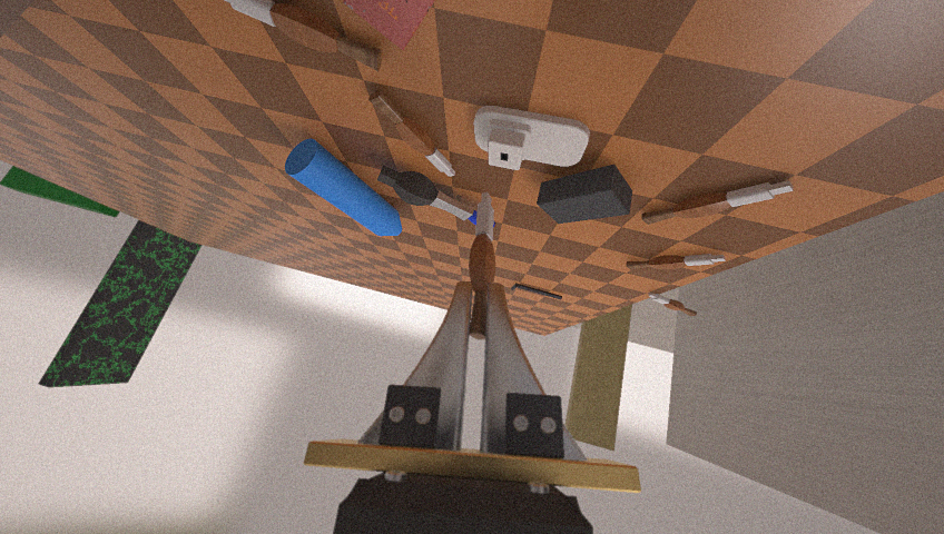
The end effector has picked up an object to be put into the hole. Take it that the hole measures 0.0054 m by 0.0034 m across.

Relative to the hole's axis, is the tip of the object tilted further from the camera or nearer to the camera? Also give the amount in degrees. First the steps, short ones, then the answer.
If it were straight, the object would be seen about 61° from end-on
It's seen about 51° from end-on
Its back end leans 61 - 51 = 10° nearer to the camera, so its tip points further from the camera
So: Further, 10 degrees
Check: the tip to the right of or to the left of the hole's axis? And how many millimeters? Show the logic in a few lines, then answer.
Tip at [486, 195], hole at [504, 156]
Gap along the axis ≈ 24.3 mm
Pushed straight in, it lands at [499, 151]
Its miss has a component of 6.4 px to the left
Scale that way ≈ 2.08 px/mm
Offset = 6.4 / 2.08 = 3.1 mm
So: Left, 3.1 mm
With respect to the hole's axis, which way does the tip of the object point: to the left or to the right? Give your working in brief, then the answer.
Tip at [486, 195]
50 mm back along its center line: [480, 298]
If it were straight, that would be at [457, 300]
The difference has a component of 21.6 px to the right
At about 2.5 px/mm, that's 21.6 / 2.5 = 8.6 mm
Its back end leans asin(8.6 / 50) = 10° that way, so its tip points to the left
So: Left
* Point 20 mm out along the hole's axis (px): [494, 192]
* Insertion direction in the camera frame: [0.26, -0.93, 0.28]
